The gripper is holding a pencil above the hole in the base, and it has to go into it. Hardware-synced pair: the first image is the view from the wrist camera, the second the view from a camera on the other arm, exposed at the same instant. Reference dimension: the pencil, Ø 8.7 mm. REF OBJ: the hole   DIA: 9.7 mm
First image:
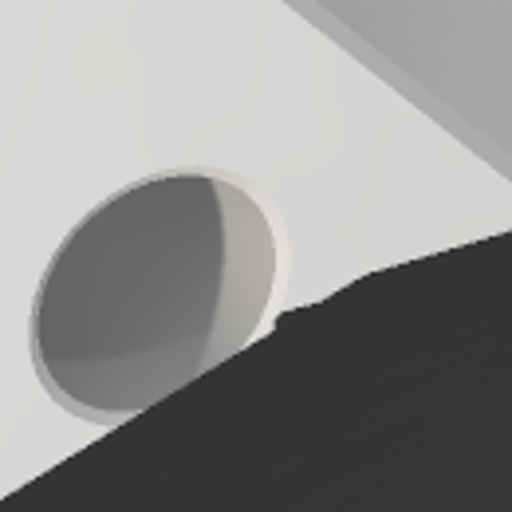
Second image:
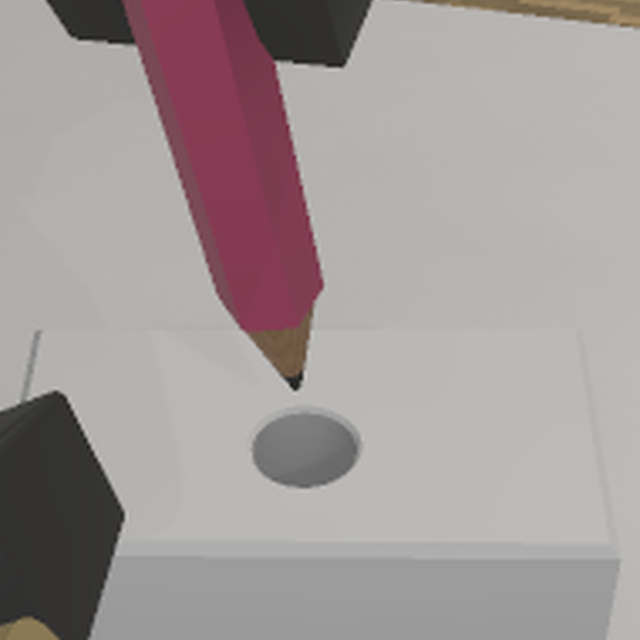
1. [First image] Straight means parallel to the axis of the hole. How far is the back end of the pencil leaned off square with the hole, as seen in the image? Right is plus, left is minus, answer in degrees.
15.4°
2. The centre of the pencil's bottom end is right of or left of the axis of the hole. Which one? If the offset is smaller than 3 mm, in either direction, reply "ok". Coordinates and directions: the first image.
ok
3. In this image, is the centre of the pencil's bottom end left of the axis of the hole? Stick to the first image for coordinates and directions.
No
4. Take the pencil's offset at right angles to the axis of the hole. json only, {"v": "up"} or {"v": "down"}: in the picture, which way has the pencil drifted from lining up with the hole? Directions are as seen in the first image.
{"v": "up"}
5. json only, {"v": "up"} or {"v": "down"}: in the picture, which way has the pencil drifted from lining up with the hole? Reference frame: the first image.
{"v": "up"}
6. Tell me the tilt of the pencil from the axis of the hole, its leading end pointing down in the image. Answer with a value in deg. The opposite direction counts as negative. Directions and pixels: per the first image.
6.2
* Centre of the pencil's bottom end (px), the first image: (282, 323)
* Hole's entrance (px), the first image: (164, 295)
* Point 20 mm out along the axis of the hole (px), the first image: (356, 437)
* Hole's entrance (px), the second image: (304, 446)
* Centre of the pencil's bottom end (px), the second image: (296, 386)
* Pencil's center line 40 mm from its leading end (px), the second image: (210, 70)
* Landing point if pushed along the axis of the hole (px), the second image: (297, 458)
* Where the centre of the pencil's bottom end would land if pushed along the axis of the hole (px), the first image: (201, 267)
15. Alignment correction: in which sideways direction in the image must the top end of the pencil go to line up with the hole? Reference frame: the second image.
Right
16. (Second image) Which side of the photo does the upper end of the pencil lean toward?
The left.
